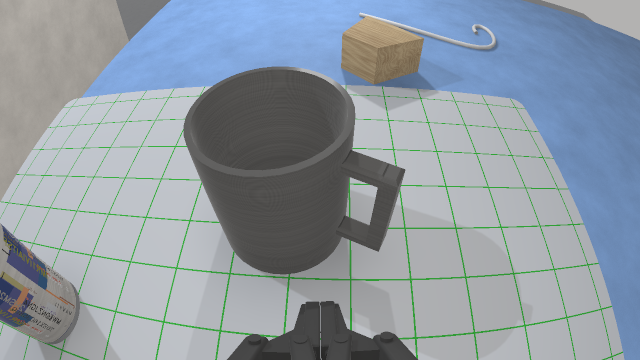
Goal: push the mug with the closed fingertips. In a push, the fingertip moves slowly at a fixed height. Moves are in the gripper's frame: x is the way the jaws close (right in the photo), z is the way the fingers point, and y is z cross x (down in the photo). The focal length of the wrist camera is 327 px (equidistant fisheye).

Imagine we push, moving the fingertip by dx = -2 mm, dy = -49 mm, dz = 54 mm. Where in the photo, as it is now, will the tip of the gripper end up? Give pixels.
(315, 187)

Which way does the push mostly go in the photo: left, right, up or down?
up

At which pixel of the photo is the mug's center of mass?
(287, 185)

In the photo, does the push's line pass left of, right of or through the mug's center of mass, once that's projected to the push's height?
Right of it

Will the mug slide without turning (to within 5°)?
No
